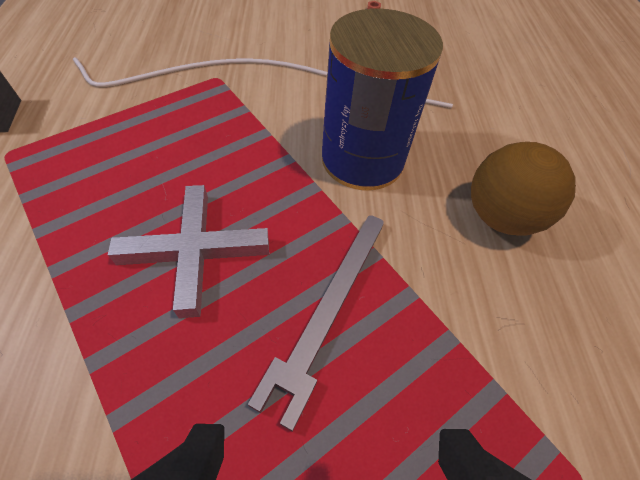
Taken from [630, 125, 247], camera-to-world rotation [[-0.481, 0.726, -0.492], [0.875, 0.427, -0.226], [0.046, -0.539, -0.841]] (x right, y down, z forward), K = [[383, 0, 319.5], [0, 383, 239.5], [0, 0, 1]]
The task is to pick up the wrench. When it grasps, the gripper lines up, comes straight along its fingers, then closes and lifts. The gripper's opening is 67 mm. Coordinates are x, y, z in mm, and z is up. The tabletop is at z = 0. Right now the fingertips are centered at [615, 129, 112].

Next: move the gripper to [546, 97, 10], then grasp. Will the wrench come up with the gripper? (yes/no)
no

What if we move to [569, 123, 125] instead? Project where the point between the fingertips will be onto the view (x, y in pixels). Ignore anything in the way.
[382, 300]

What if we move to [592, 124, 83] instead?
[343, 387]
